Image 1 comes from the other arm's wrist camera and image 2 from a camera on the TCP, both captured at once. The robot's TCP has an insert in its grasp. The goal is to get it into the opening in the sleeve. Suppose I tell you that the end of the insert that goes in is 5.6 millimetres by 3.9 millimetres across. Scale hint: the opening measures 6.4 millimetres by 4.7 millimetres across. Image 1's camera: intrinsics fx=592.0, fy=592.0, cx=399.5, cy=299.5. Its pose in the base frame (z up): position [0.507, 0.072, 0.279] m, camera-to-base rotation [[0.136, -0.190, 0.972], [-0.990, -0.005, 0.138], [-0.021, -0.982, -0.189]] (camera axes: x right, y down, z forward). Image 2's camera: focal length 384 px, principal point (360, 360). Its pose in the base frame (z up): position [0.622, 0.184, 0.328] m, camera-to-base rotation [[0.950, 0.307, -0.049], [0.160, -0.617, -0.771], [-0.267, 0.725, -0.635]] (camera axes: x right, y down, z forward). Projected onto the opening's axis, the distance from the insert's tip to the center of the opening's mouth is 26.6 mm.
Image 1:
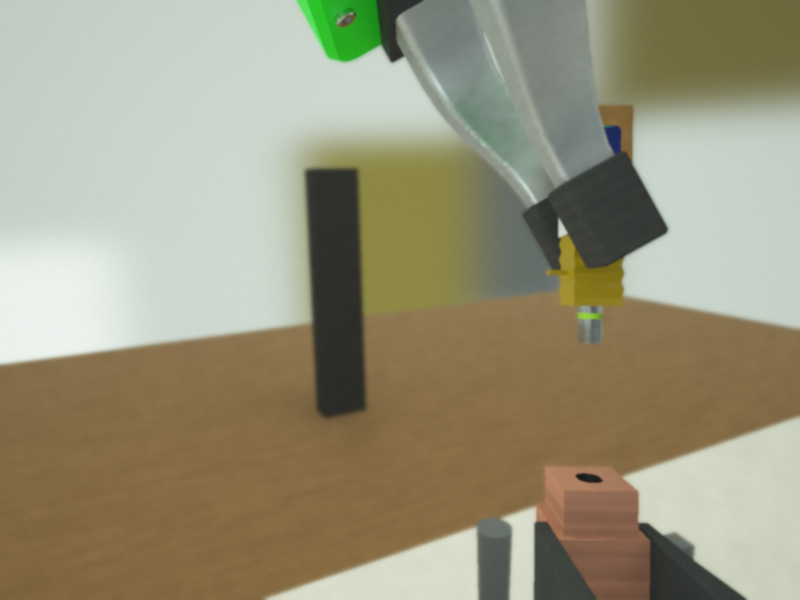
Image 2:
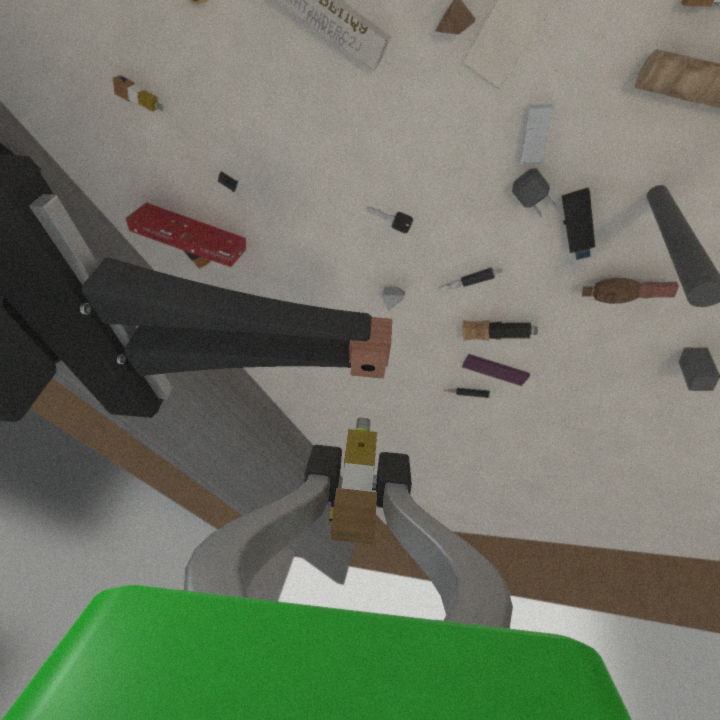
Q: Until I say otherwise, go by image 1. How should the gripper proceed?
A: It's lined up and straight, so push it straight in.
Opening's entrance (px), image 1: (588, 478)
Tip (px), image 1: (589, 342)
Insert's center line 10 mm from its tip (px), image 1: (590, 291)
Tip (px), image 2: (363, 420)
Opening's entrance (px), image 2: (368, 367)
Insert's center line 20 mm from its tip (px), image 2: (359, 467)
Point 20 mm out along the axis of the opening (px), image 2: (364, 406)
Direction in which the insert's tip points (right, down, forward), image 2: [0.09, -0.77, 0.63]
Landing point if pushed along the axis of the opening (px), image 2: (368, 368)
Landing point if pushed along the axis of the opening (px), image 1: (588, 477)
